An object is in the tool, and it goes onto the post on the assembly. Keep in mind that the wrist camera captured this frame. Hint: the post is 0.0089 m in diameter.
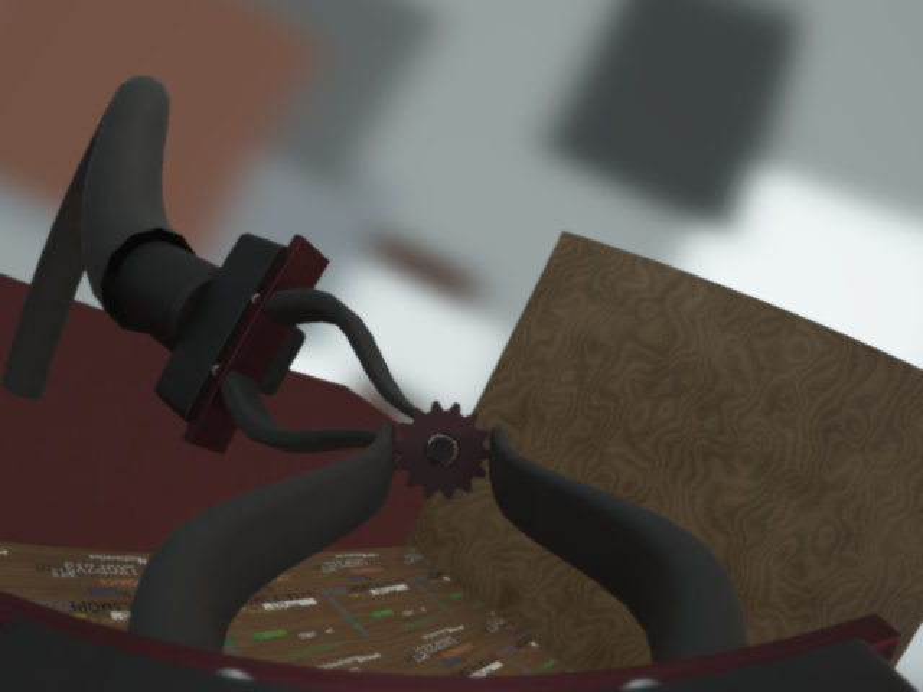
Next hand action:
It's lined up and straight, so slide it straight on.
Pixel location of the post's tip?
(442, 449)
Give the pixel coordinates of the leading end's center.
(442, 450)
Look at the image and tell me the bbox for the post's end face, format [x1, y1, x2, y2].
[429, 437, 454, 462]
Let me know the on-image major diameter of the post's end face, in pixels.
25 px
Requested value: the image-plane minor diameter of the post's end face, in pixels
24 px
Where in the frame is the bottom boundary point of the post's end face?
(442, 462)
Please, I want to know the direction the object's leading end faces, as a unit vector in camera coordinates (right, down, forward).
[-0.04, 0.19, 0.98]
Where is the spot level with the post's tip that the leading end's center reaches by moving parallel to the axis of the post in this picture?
(442, 449)
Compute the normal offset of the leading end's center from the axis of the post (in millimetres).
0.0 mm
